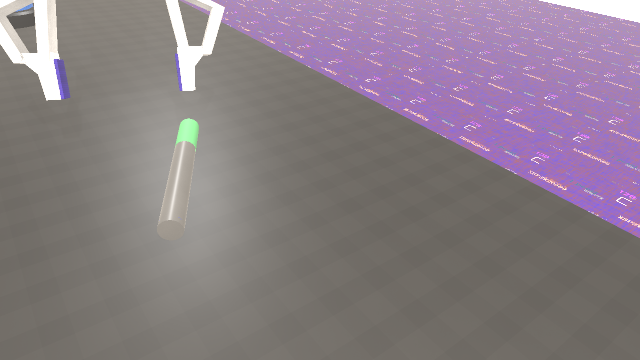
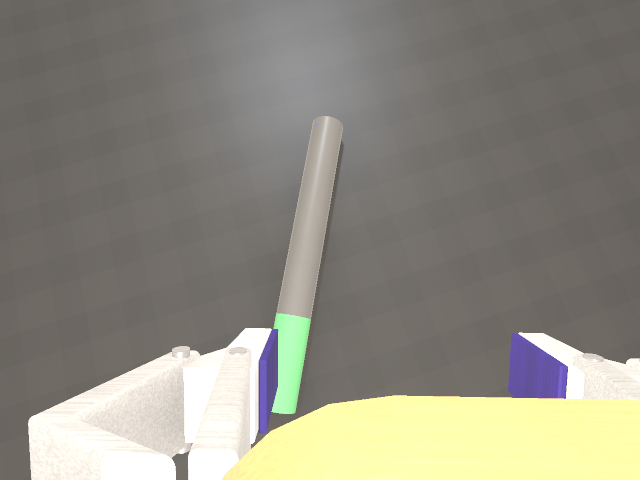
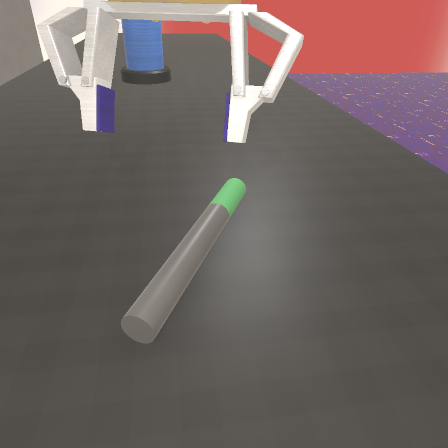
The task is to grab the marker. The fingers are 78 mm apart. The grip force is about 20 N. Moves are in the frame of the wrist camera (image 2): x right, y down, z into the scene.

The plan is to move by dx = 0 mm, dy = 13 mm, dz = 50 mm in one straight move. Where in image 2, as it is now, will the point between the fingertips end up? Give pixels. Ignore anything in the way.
[373, 354]

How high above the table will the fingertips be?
-1 mm

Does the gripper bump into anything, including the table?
Yes

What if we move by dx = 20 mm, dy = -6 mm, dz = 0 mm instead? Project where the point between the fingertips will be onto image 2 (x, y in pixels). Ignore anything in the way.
[453, 341]

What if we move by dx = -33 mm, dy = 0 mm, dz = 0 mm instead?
[296, 359]

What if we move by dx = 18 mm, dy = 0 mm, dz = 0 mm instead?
[446, 359]

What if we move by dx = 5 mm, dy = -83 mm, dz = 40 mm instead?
[387, 145]
